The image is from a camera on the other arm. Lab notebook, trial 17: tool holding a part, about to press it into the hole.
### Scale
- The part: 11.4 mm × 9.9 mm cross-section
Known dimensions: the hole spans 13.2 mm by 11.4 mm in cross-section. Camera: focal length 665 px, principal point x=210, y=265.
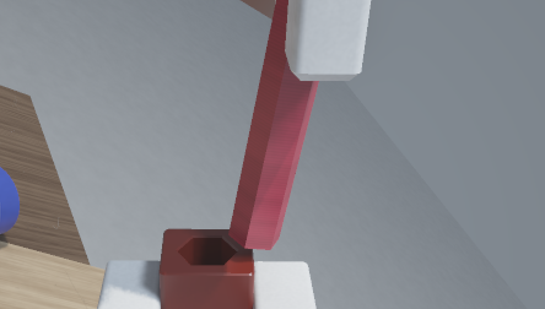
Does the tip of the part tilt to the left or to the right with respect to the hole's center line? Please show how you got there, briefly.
Tip at x=253, y=236
30 mm back along its center line: x=283, y=106
If it were straight, that would be at x=260, y=105
The difference has a component of 23.1 px to the right
At about 5.19 px/mm, that's 23.1 / 5.19 = 4.5 mm
Its rear end leans asin(4.5 / 30) = 9° that way, so its tip points to the left
Final answer: left
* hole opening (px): x=207, y=249
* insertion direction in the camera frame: [-0.01, 0.82, 0.57]
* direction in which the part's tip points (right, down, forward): [-0.16, 0.82, 0.56]
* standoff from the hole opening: 3.8 mm
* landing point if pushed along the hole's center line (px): x=253, y=251
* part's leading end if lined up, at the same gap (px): x=207, y=235
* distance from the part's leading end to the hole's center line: 10.2 mm
